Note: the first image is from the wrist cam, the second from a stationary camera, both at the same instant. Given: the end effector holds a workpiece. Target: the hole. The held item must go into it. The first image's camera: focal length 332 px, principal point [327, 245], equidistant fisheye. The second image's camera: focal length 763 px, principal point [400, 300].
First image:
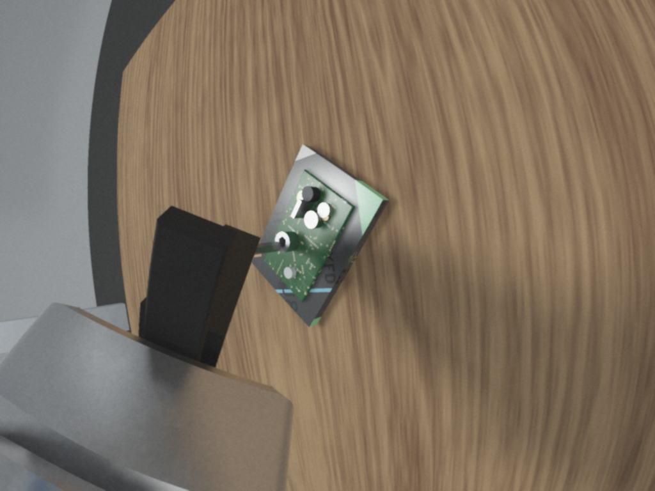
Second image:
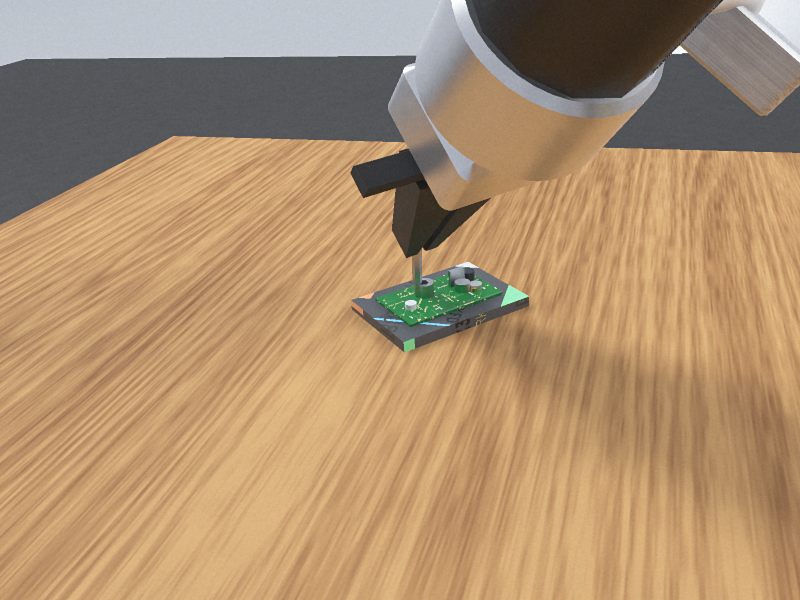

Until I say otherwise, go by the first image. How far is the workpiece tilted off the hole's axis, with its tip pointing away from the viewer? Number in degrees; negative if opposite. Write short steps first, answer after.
Tip at [277, 246]
10 mm back along its center line: [262, 248]
If it were straight, that would be at [262, 247]
The difference has a component of 0.8 px toward the viewer
At about 1.38 px/mm, that's 0.8 / 1.38 = 0.6 mm
Its tail end leans asin(0.6 / 10) = 3° that way, so its tip points away from the viewer
Answer: 3

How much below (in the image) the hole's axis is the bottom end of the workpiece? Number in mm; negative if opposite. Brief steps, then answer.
Tip at [277, 246], hole at [282, 242]
Gap along the axis ≈ 0.3 mm
Pushed straight in, it lands at [278, 246]
Its miss has a component of 3.6 px toward the bottom of the picture
Scale that way ≈ 2.08 px/mm
Offset = 3.6 / 2.08 = 1.7 mm
Answer: 1.7

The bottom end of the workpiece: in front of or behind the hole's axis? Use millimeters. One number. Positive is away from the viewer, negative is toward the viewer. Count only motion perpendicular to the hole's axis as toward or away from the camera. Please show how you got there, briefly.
The first image: tip at [277, 246], hole at [282, 242]
The second image: tip at [417, 282], hole at [423, 282]
Let g be the gap along the axis, d the offset away from the first image's camera, and s the offset downward in the first image
s ≈ 1.7 mm
In the first image it looks 2.3 mm out along the axis: 0.73 g + 0.69 d - 0.01 s = 2.3
In the second image it looks -3.4 mm across the axis (right is positive): -0.94 d - 0.33 s = -3.4
Solving: g = 0.3 mm, d = 3.0 mm
Answer: 3.0
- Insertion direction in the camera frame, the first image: [0.62, -0.07, 0.78]
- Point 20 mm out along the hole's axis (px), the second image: [421, 246]
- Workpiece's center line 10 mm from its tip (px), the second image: [417, 265]
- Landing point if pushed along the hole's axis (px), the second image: [417, 283]

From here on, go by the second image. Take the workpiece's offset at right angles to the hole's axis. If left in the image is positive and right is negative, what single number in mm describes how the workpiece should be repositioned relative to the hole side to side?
-3.4 mm
